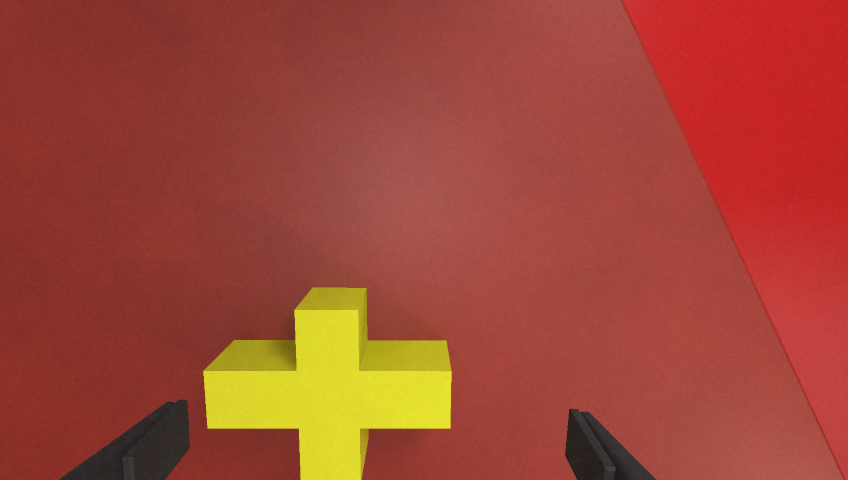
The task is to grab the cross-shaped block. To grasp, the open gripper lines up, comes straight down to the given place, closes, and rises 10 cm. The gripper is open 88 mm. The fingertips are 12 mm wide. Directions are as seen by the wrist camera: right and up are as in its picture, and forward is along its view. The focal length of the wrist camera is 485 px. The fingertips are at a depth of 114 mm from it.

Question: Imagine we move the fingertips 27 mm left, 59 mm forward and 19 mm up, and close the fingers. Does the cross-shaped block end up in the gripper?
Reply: Yes

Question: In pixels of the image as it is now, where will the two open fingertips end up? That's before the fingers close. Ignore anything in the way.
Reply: (193, 308) and (442, 314)

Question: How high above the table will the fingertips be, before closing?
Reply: 19 mm

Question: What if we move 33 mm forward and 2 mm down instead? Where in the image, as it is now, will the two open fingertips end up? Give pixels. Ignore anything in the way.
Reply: (243, 387) and (534, 394)

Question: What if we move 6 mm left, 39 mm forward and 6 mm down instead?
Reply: (232, 395) and (512, 401)

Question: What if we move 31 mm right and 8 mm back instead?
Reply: (315, 437) and (718, 446)

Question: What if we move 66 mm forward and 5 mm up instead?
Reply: (276, 341) and (514, 347)
